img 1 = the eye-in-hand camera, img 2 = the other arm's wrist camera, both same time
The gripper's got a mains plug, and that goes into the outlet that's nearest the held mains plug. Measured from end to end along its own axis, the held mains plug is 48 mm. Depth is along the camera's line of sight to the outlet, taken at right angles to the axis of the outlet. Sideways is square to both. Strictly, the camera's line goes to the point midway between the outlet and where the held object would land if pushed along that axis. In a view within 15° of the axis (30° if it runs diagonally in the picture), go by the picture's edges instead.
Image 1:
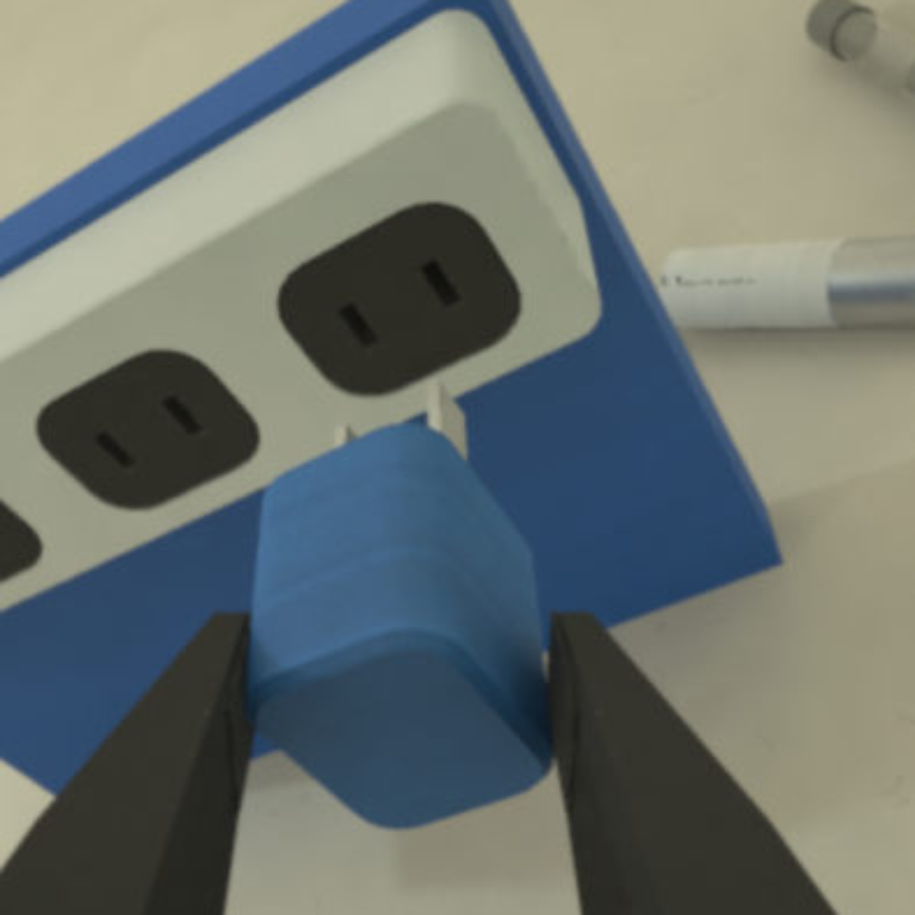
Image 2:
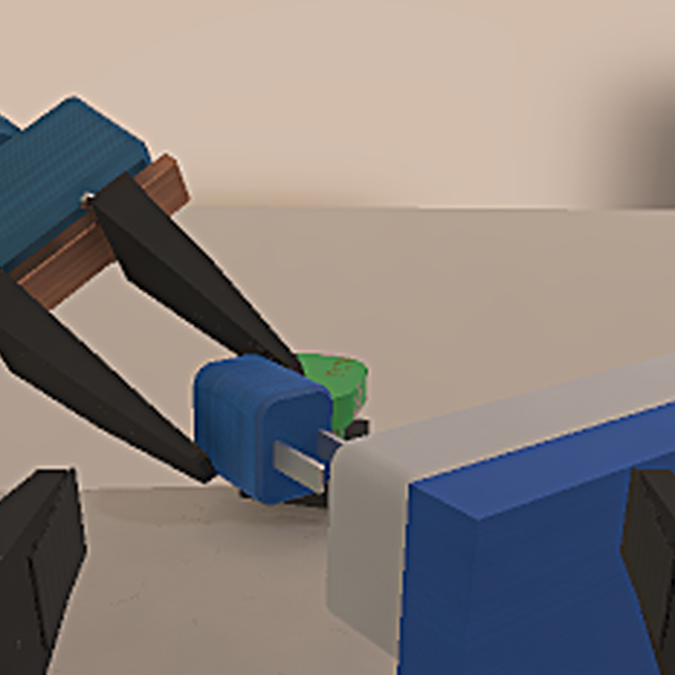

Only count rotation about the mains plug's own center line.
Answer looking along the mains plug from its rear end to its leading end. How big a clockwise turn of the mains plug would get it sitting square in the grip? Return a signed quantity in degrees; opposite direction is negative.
31
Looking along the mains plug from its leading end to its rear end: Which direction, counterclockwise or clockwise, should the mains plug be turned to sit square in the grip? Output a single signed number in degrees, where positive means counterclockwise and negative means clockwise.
31
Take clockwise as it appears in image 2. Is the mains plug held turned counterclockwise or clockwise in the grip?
Clockwise
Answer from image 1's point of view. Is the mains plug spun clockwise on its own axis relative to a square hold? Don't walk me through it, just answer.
No
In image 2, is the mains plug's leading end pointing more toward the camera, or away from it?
Toward
